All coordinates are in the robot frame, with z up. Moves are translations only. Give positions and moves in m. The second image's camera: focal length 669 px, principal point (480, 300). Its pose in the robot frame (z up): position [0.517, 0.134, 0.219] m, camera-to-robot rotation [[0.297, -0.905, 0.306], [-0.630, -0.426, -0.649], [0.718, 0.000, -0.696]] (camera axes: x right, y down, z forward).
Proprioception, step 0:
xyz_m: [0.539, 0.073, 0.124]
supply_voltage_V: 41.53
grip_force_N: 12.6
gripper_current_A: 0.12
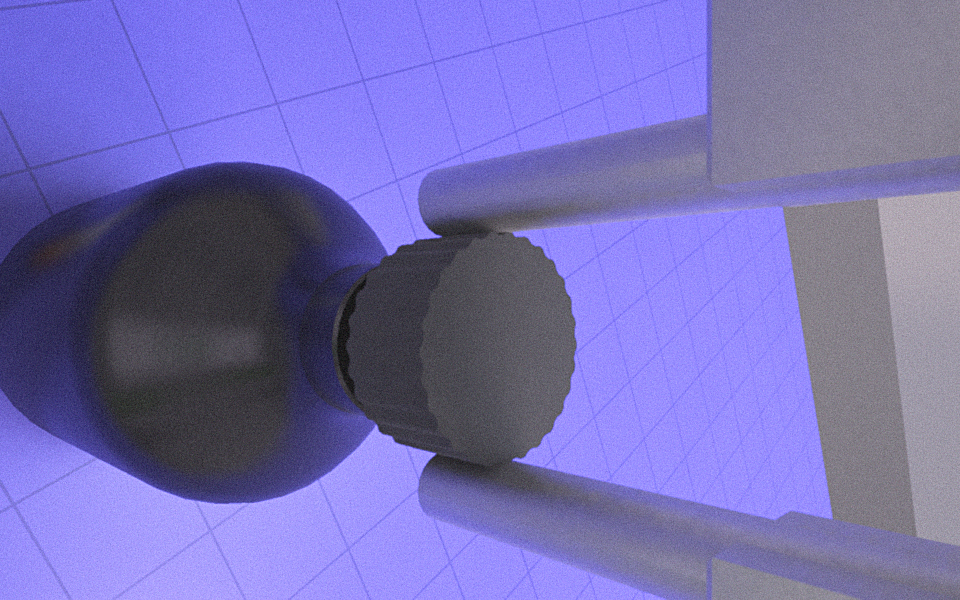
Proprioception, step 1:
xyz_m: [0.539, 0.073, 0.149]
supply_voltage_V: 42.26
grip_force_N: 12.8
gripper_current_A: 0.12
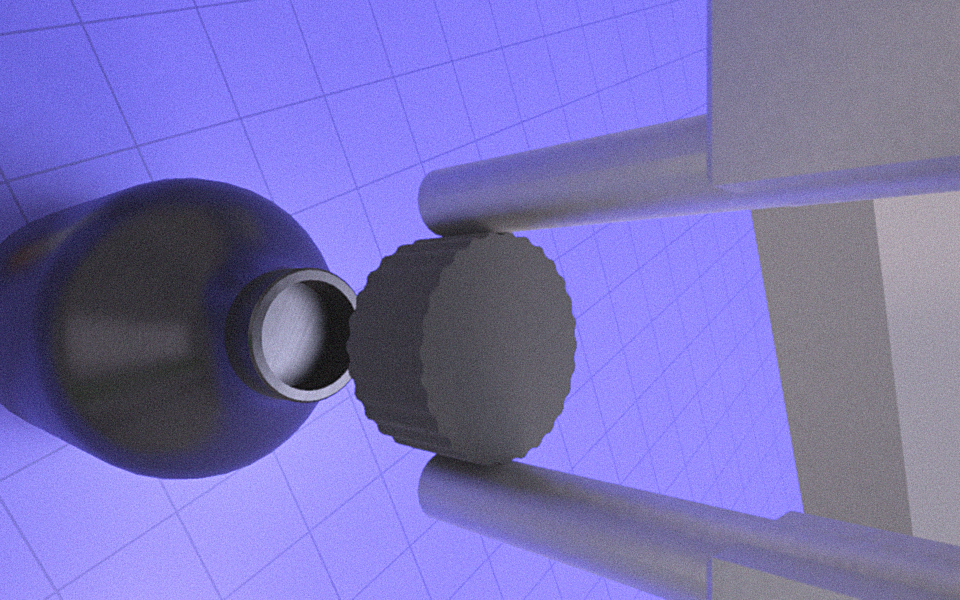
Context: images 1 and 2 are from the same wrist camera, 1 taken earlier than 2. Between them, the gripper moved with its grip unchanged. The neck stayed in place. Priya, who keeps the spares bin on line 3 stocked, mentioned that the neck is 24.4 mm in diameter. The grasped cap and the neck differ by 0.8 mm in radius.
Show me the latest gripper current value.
0.12 A
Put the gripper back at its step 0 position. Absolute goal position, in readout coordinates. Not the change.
[0.539, 0.073, 0.124]
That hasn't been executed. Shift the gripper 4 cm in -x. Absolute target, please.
[0.499, 0.073, 0.149]
